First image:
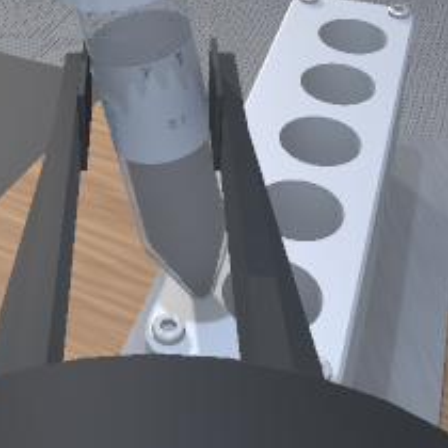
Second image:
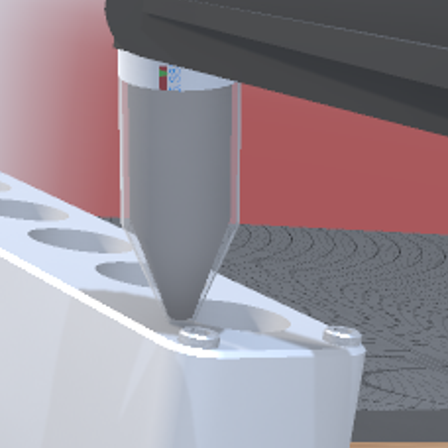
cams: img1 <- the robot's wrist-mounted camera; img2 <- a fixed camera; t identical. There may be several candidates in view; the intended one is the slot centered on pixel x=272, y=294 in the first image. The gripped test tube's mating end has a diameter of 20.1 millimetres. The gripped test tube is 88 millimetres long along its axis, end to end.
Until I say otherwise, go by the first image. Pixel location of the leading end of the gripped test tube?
(202, 292)
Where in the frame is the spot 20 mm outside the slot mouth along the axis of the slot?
(277, 223)
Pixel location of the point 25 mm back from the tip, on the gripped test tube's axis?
(180, 203)
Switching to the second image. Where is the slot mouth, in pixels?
(231, 315)
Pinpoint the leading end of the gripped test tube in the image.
(180, 320)
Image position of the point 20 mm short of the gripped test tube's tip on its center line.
(180, 211)
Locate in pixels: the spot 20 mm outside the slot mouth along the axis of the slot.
(247, 208)
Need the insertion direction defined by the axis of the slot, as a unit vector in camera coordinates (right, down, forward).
[-0.17, 0.96, 0.21]
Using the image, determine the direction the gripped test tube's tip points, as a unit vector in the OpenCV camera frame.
[-0.04, 0.93, 0.38]
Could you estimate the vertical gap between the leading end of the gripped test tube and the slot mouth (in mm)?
0.7 mm
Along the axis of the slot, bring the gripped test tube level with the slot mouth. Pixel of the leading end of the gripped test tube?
(180, 323)
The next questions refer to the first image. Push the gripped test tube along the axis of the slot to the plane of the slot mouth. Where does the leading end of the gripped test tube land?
(202, 295)
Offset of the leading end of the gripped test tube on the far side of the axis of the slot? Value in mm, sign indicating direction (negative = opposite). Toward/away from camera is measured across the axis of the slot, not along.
-2.2
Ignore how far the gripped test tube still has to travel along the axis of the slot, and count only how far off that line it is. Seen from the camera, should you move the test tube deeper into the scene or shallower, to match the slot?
Deeper
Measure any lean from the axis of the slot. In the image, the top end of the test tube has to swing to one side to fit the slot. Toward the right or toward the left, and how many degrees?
Toward the right, 12.0°
